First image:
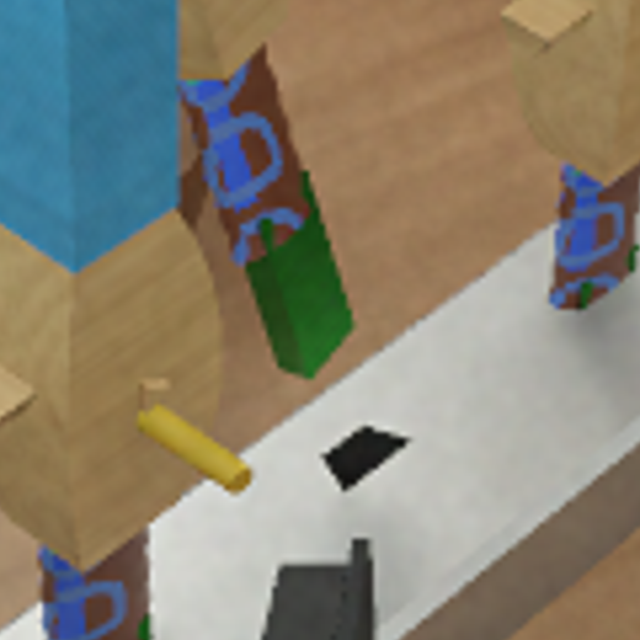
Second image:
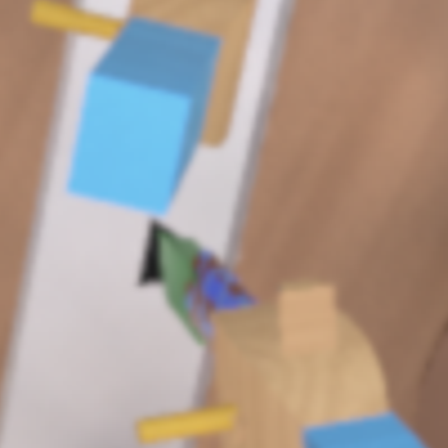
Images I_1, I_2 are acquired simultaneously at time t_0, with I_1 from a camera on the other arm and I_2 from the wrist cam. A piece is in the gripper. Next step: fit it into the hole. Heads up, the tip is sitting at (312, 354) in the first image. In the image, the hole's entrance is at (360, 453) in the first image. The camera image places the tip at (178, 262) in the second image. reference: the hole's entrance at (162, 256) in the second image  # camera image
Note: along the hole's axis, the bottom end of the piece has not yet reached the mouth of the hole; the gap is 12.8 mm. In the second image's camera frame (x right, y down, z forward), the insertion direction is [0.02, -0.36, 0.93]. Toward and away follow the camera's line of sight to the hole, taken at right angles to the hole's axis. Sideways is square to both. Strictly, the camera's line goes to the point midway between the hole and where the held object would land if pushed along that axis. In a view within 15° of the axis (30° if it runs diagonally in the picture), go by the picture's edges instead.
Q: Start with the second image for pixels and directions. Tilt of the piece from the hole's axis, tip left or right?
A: Left
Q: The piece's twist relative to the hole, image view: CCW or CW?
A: CCW
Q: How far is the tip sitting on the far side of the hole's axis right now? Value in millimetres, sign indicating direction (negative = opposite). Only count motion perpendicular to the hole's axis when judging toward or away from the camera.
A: -4.1
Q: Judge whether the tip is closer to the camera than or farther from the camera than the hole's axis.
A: Closer
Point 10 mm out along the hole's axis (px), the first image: (365, 372)
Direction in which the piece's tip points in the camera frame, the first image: [0.23, 0.81, 0.54]
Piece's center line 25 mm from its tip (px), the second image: (239, 337)
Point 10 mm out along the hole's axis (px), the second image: (151, 279)
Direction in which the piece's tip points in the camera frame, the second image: [-0.34, -0.39, 0.85]
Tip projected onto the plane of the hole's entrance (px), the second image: (190, 233)
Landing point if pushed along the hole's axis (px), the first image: (309, 458)
